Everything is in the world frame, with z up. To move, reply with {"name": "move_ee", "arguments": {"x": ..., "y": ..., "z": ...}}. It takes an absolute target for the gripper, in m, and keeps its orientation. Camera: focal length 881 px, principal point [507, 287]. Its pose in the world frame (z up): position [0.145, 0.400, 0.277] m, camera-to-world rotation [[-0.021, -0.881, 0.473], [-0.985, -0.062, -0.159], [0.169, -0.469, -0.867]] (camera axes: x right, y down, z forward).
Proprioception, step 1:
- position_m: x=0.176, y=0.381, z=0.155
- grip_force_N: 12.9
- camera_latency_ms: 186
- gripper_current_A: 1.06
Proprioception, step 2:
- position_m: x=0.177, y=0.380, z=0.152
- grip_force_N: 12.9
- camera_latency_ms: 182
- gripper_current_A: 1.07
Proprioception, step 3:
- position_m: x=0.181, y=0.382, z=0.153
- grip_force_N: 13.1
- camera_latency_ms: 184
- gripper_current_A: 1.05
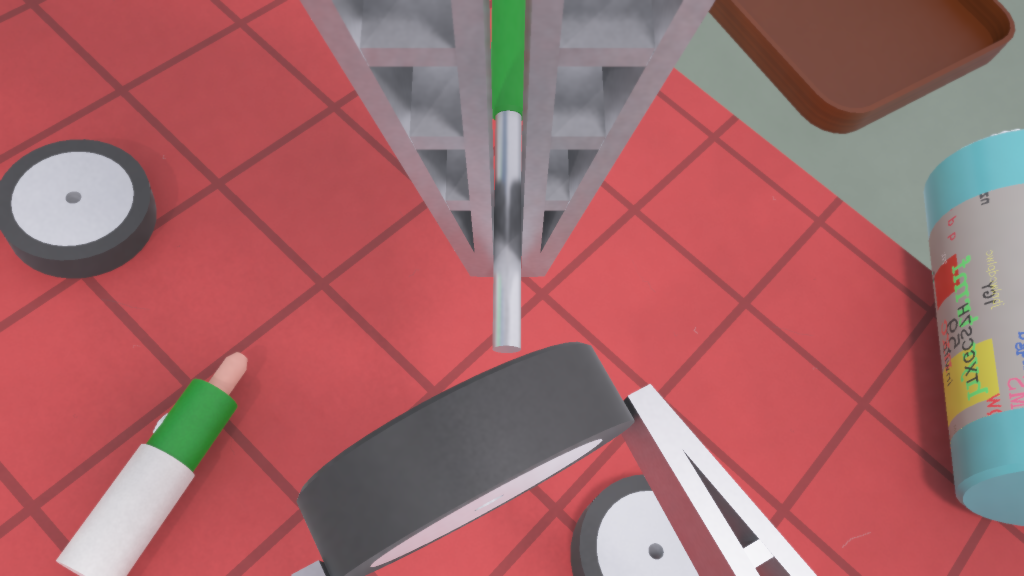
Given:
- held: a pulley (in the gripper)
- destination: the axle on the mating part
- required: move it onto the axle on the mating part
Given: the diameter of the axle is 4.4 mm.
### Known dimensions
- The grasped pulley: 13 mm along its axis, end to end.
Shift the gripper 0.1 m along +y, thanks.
{"name": "move_ee", "arguments": {"x": 0.181, "y": 0.482, "z": 0.153}}
